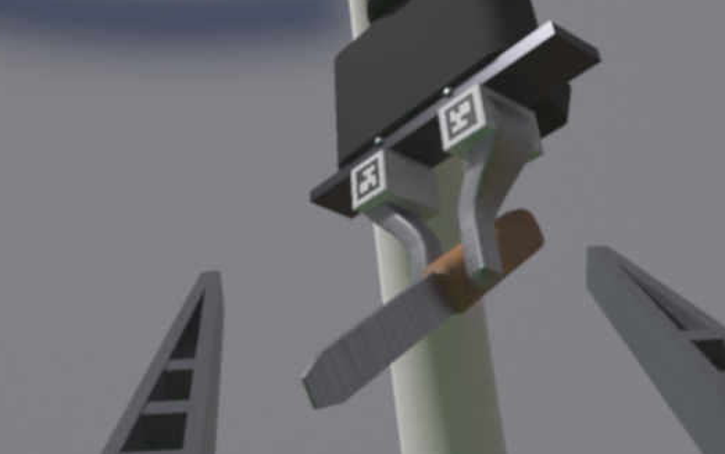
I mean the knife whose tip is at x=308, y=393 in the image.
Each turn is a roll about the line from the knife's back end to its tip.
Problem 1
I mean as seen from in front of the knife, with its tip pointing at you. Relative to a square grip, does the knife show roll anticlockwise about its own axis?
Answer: no

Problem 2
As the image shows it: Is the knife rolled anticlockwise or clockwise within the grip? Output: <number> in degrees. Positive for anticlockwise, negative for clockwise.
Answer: -11

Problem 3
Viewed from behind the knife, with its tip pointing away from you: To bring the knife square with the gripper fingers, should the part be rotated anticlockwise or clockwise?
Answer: clockwise

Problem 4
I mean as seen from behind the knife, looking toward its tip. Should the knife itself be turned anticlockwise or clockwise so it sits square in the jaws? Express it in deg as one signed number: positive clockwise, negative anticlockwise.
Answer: +11
